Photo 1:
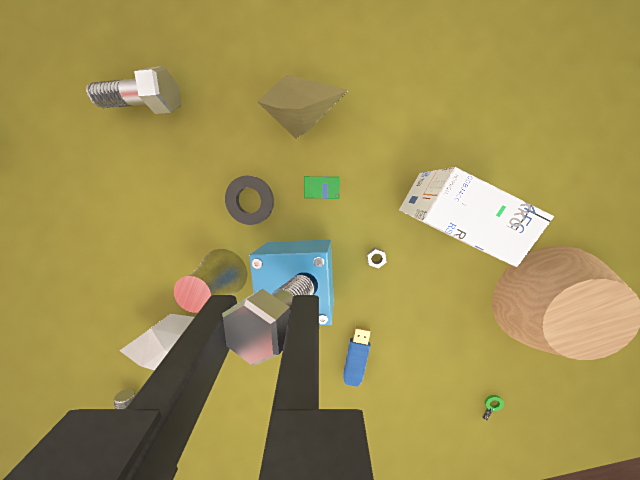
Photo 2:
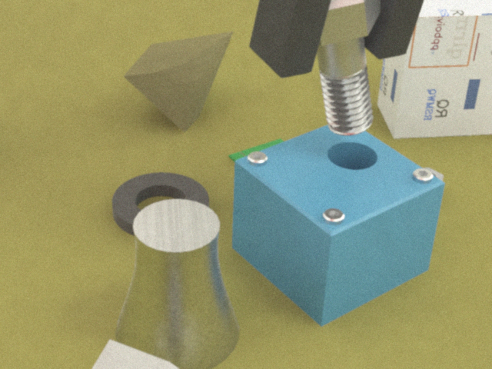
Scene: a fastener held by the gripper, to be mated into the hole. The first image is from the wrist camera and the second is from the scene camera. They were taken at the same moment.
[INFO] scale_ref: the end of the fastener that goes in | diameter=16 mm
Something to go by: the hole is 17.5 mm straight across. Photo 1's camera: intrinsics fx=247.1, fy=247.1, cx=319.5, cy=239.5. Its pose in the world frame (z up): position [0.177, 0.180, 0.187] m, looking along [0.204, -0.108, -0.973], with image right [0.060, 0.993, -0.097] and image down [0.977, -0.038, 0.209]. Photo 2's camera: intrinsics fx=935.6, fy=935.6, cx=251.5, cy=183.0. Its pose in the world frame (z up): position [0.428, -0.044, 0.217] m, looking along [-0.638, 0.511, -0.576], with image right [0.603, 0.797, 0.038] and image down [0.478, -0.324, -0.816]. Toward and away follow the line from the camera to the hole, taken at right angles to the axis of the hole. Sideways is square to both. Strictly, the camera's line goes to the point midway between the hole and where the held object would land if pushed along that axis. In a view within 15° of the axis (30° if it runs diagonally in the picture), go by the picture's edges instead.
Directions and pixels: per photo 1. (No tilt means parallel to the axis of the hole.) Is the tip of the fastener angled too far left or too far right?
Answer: Too far right
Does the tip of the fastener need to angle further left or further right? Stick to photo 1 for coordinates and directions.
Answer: Further left
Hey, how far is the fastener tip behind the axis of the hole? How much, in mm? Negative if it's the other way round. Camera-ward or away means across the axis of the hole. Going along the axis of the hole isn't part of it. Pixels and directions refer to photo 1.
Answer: -3
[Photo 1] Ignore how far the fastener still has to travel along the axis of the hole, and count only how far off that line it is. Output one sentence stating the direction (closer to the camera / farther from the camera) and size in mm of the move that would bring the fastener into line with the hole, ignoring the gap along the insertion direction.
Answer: Move it 3 mm farther from the camera.
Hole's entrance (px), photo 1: [304, 285]
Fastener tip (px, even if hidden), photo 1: [302, 287]
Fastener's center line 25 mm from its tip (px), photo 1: [282, 304]
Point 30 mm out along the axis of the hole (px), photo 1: [295, 307]
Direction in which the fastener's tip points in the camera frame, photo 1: [0.33, -0.17, 0.93]
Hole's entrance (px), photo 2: [352, 155]
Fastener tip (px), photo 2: [350, 122]
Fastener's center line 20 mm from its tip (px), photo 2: [343, 74]
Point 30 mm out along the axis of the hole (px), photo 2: [361, 79]
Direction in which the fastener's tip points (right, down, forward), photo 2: [0.17, 0.74, 0.65]
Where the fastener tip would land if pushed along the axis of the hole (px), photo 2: [346, 150]
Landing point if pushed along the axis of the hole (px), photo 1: [305, 280]
